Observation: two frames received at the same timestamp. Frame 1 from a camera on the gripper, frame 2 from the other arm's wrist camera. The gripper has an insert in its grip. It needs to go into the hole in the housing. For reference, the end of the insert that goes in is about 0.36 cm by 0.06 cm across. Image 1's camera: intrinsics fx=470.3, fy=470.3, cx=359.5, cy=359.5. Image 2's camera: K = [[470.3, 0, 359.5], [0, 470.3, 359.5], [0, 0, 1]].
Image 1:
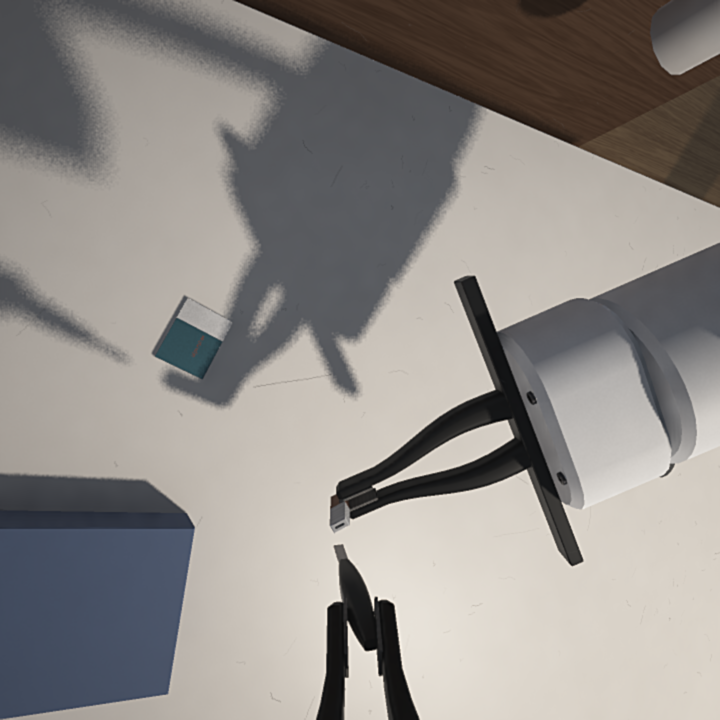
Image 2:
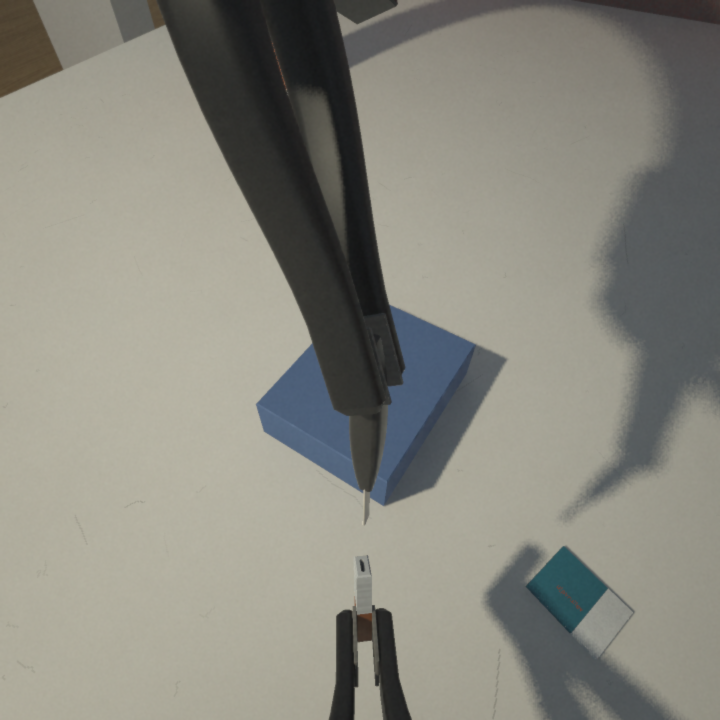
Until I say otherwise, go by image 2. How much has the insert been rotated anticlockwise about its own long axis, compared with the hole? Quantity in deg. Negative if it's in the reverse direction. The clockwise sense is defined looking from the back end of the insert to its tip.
-27

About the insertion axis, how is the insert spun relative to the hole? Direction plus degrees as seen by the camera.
CW 27°

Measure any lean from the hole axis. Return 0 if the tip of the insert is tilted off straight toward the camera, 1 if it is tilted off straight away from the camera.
1

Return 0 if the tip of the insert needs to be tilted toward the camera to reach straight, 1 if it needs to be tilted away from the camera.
0

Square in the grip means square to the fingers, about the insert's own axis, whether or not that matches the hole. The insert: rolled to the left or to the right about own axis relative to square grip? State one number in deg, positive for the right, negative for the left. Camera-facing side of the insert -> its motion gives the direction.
0
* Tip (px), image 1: [338, 545]
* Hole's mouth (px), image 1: [339, 525]
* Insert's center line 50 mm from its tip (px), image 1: [370, 643]
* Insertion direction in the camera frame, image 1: [-0.04, -0.17, 0.98]
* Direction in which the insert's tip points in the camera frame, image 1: [-0.20, -0.09, 0.98]
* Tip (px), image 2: [366, 519]
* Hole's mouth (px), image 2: [362, 565]
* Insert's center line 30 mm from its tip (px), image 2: [368, 425]
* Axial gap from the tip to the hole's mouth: 14.5 mm
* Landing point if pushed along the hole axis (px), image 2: [366, 564]
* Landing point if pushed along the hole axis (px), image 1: [338, 523]

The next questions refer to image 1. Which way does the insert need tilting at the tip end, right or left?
Right

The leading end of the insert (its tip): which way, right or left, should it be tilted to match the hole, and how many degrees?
Right, 9°

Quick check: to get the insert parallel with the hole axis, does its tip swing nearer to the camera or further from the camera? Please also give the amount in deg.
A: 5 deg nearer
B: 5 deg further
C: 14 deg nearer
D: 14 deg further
A

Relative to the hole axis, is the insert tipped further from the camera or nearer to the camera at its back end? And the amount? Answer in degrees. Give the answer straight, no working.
Nearer, 5 deg

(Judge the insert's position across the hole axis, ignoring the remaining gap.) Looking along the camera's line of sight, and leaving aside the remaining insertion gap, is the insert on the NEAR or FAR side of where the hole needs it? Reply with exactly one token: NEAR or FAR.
NEAR

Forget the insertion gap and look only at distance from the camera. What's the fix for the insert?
Move it away from the camera.
